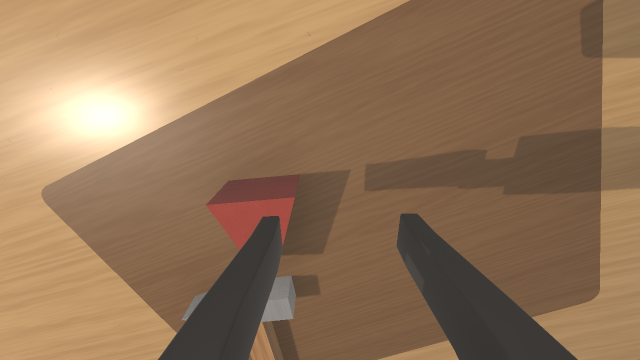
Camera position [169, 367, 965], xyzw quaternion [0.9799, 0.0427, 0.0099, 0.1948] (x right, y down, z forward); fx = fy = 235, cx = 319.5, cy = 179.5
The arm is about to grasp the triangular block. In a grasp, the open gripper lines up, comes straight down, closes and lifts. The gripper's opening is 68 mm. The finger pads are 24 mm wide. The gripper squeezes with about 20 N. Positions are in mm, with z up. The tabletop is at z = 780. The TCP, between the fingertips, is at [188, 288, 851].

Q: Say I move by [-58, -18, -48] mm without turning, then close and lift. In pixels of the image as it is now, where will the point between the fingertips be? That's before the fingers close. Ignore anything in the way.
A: [259, 210]

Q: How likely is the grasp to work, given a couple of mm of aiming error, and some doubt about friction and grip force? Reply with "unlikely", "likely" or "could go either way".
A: likely

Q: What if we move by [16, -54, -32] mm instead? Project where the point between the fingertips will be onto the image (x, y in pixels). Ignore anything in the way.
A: [348, 266]

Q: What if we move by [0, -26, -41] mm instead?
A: [331, 228]

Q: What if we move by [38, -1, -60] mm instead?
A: [379, 193]

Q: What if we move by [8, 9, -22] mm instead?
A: [350, 201]

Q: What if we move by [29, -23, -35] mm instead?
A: [369, 233]

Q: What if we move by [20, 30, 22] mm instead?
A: [396, 207]

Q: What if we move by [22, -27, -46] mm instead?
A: [358, 228]

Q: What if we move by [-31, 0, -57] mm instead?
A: [295, 187]
